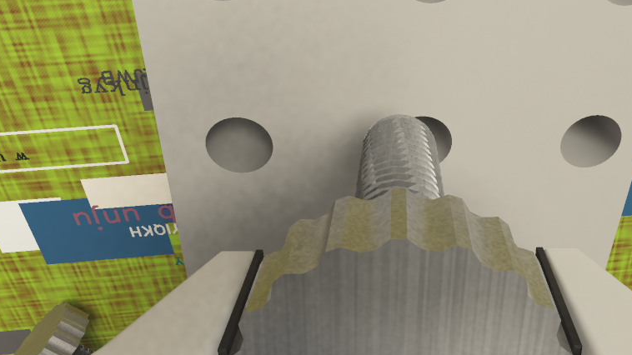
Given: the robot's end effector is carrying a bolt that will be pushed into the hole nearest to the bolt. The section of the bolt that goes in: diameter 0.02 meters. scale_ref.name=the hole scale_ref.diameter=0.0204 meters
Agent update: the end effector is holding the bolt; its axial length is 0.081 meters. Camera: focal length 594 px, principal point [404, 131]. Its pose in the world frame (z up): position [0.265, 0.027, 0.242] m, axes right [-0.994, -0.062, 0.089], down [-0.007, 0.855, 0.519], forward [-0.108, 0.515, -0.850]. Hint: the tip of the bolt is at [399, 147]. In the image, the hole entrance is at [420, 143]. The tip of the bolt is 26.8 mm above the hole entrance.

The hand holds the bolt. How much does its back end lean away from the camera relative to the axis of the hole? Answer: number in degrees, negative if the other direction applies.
-9.5

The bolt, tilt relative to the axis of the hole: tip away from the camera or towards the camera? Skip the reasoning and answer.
Away

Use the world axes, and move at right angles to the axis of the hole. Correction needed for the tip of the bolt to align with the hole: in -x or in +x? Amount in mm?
-x, 9.9 mm

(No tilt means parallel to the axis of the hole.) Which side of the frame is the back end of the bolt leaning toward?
Left

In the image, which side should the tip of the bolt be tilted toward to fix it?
Left

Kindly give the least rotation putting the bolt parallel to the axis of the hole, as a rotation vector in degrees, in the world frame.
[-9, -5, 0]

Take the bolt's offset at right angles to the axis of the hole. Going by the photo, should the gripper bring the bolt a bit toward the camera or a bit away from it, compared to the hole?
A bit away from the camera, 17.6 mm.

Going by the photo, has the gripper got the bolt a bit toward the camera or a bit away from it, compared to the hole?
A bit toward the camera, 17.6 mm.

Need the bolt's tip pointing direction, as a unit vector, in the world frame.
[-0.09, 0.15, -0.99]

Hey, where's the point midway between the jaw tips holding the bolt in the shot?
[400, 274]

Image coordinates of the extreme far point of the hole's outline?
[424, 169]

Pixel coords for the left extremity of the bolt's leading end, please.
[365, 152]

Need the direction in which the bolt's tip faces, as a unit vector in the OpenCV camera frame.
[-0.01, -0.38, 0.92]

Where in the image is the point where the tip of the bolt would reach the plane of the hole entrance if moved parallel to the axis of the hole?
[392, 99]

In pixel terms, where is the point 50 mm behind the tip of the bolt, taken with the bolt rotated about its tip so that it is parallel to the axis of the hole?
[420, 287]

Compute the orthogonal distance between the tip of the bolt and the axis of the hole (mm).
18.6 mm
